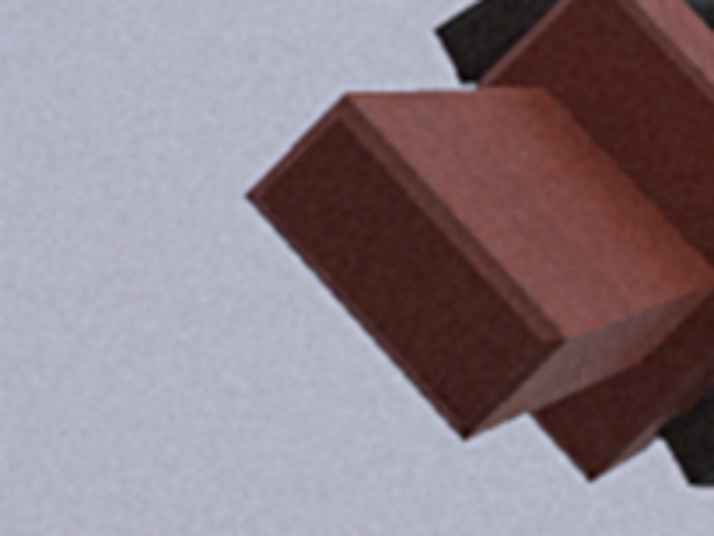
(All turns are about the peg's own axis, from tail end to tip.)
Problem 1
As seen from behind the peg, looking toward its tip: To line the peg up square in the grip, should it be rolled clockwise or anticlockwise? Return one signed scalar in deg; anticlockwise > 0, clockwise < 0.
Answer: 13
